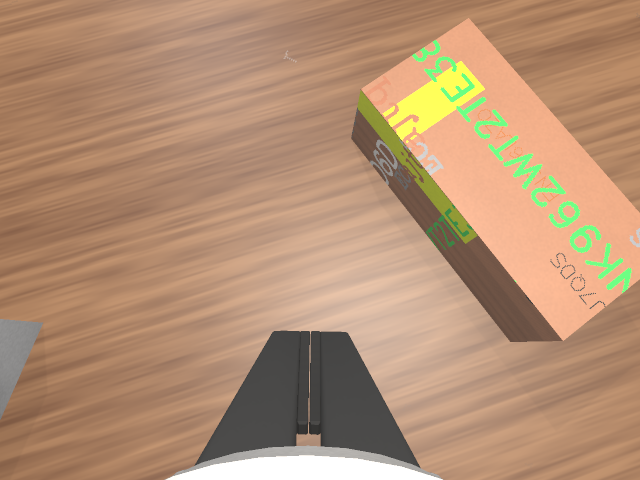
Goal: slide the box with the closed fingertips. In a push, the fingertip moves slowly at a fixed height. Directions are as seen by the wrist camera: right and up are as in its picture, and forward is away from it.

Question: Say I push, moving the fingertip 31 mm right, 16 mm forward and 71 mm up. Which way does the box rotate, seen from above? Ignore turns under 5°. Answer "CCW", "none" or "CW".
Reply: CW

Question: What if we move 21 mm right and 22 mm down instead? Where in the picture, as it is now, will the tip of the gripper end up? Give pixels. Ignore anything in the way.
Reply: [396, 424]
